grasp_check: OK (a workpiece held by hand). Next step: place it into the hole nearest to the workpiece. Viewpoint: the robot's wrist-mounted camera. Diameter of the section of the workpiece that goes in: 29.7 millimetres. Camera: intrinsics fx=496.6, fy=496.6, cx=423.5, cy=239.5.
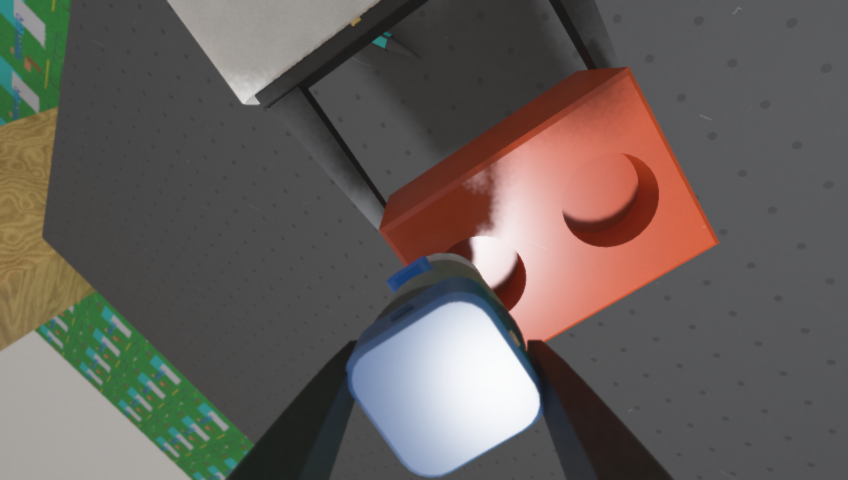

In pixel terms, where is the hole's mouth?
[480, 280]

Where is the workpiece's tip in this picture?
[444, 292]

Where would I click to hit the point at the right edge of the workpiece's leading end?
[482, 285]

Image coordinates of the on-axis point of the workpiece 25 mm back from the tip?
[444, 314]

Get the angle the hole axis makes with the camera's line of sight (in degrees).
23

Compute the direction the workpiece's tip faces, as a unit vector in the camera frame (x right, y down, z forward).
[0.04, -0.18, 0.98]

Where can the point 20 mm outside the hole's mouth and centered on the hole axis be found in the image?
[487, 303]

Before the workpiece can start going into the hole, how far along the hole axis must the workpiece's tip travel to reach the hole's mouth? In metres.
0.0020 m

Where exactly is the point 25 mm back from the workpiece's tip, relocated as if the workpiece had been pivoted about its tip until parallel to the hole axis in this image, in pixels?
[447, 324]

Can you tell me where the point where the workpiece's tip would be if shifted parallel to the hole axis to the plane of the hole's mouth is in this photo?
[443, 289]

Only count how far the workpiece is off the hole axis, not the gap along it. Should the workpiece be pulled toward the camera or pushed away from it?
pulled

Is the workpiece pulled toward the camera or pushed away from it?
pushed

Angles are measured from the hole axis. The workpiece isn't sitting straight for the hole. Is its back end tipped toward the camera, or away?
Toward

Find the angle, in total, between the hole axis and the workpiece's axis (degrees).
8
